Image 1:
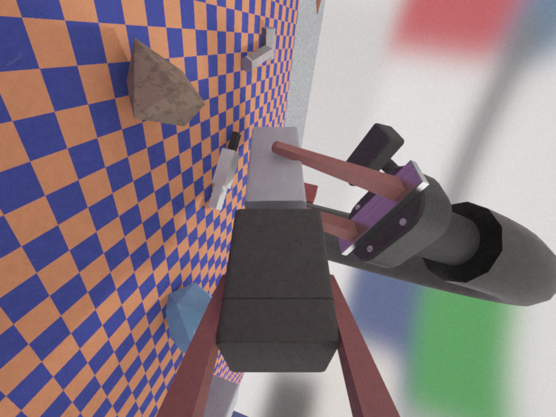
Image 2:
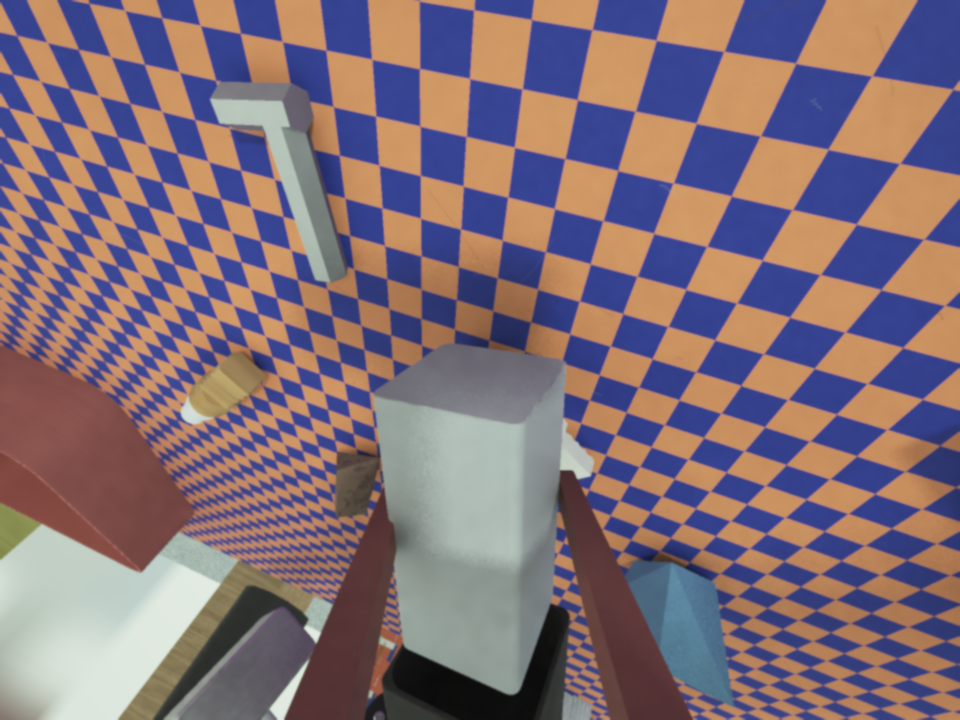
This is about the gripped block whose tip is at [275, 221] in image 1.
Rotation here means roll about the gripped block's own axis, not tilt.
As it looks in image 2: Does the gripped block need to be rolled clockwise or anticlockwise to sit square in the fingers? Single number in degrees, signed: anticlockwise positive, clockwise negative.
24.9

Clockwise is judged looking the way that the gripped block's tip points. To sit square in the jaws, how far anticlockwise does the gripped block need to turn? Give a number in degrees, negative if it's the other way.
24.9

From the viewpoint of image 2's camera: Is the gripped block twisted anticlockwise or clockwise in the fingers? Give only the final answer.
clockwise

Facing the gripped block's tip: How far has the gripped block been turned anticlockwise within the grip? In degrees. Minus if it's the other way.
24.9
